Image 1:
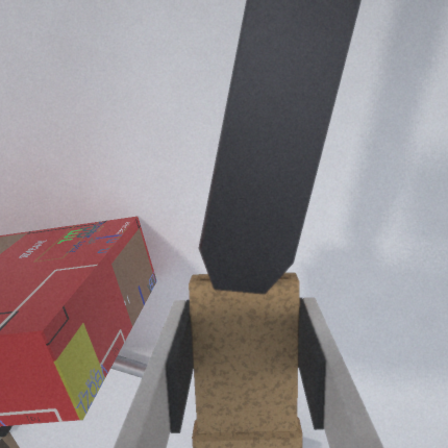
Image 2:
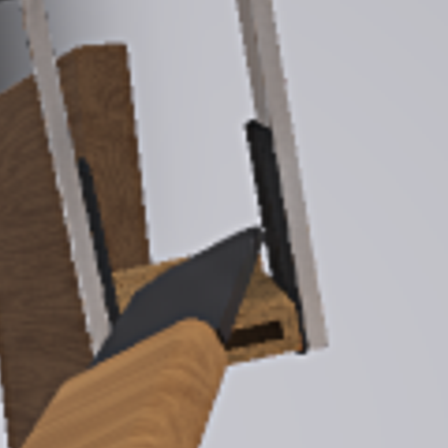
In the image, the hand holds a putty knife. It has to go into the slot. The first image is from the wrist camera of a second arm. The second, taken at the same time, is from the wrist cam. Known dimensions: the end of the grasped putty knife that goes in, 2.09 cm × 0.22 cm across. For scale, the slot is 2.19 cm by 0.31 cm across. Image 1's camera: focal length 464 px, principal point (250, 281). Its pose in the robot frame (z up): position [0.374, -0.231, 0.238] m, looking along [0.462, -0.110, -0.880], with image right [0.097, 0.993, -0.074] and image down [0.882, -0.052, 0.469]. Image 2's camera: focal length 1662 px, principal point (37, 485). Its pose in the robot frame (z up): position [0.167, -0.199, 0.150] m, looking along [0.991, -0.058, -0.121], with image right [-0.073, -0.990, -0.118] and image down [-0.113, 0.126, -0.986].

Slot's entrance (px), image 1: (244, 277)
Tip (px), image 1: (239, 291)
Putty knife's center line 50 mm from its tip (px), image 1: (296, 38)
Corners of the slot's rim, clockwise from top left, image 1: (200, 276), (287, 274), (289, 278), (199, 280)
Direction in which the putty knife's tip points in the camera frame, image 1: [-0.22, 0.93, 0.29]
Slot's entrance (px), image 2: (215, 344)
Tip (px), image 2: (205, 252)
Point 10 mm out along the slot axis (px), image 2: (223, 358)
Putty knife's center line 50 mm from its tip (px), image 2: (163, 336)
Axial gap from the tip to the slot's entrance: 1 mm
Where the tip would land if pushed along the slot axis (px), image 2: (204, 251)
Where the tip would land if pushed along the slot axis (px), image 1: (239, 297)
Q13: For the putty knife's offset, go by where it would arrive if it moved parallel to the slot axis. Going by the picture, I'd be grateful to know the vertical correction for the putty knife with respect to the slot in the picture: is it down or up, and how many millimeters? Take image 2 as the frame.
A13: Down, 15 mm
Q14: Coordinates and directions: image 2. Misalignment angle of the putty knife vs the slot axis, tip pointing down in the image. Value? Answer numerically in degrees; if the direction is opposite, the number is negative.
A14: -3.1
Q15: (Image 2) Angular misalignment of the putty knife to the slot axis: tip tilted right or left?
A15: Right
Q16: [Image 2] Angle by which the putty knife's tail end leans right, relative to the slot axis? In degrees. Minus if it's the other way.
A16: -13.0
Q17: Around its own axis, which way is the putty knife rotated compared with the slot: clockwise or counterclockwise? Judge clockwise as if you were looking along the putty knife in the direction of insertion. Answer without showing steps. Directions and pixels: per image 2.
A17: Counterclockwise
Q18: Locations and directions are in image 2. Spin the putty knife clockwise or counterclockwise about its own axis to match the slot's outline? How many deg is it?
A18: Clockwise, 18.5 deg
